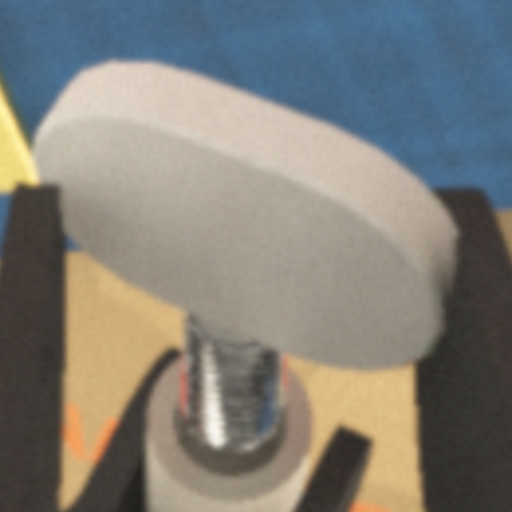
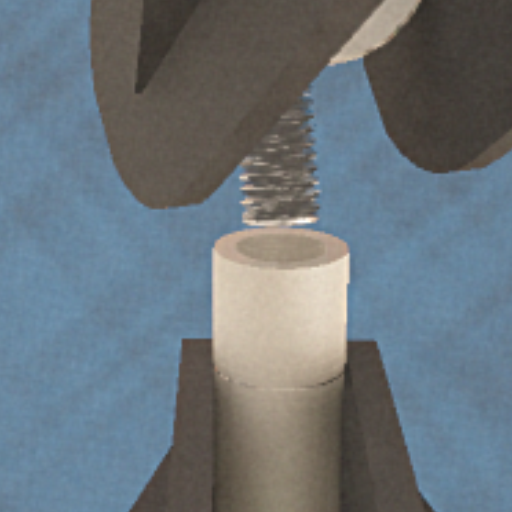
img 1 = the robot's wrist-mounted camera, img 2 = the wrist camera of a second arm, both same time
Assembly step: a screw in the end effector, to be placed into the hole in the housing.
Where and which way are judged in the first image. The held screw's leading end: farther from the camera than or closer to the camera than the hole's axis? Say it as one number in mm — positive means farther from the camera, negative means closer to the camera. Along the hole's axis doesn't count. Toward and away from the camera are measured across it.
0.0
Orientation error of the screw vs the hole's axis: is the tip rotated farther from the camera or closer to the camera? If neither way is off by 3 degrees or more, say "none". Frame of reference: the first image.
closer
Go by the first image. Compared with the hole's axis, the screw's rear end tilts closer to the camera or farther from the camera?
farther
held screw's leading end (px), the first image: (231, 408)
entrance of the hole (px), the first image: (230, 420)
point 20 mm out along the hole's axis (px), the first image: (243, 286)
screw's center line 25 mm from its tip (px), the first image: (246, 156)
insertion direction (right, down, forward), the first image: [0.01, 0.53, 0.85]
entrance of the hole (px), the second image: (281, 247)
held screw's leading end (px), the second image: (281, 220)
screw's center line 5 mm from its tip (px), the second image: (277, 152)
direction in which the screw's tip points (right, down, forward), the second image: [0.07, 0.99, 0.16]
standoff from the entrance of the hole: 2.1 mm
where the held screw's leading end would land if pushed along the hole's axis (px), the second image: (281, 247)
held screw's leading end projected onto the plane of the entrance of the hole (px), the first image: (230, 420)
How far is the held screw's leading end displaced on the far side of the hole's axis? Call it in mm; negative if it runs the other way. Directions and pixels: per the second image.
0.0
